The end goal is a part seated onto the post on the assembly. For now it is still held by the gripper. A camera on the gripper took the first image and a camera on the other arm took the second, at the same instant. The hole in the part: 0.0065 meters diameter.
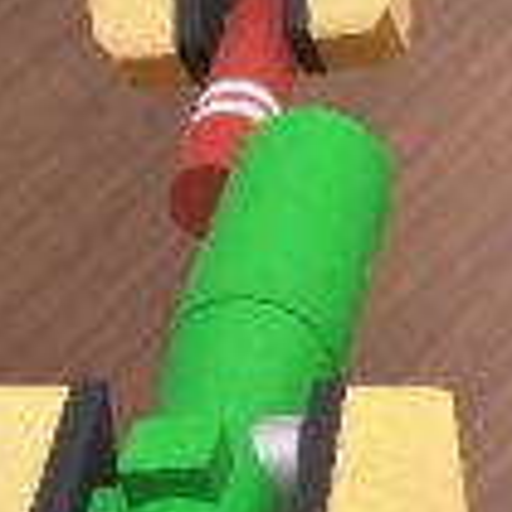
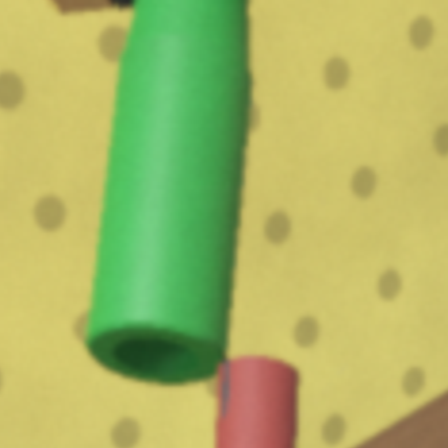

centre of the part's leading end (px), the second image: [156, 357]
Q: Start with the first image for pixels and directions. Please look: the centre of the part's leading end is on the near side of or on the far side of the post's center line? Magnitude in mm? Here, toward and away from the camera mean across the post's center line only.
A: 5 mm to the near side
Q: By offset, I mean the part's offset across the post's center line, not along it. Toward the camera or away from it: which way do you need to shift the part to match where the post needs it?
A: Away
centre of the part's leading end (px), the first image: [315, 175]
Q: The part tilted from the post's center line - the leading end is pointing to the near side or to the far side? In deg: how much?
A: 1 deg to the near side
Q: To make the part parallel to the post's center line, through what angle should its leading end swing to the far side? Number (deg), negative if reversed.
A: 1
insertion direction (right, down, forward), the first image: [0.00, -0.56, 0.83]
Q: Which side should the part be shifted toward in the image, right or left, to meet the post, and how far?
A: Left, 6 mm
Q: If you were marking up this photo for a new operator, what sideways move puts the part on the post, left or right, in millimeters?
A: Left, 6 mm
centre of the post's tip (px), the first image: [212, 204]
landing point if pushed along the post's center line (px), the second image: [155, 363]
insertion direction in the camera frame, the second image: [0.01, 0.95, -0.32]
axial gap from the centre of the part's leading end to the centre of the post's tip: 1 mm
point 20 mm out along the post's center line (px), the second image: [269, 142]
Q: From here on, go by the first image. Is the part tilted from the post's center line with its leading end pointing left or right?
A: right
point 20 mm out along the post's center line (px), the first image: [163, 360]
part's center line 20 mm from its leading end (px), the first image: [263, 331]
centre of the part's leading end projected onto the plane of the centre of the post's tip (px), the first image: [316, 171]
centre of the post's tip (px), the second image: [259, 373]
